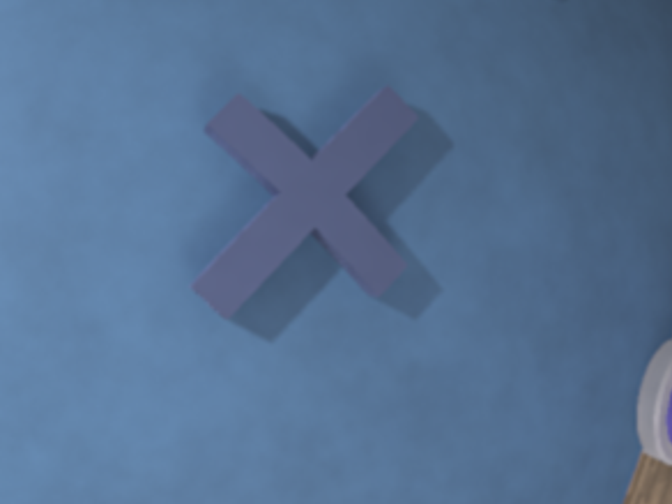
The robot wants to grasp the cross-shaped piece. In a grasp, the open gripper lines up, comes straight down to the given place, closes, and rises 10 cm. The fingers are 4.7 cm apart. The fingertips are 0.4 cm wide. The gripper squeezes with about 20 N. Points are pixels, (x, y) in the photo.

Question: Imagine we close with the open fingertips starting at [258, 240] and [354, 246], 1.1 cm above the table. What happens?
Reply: A finger hits the cross-shaped piece on the way in.
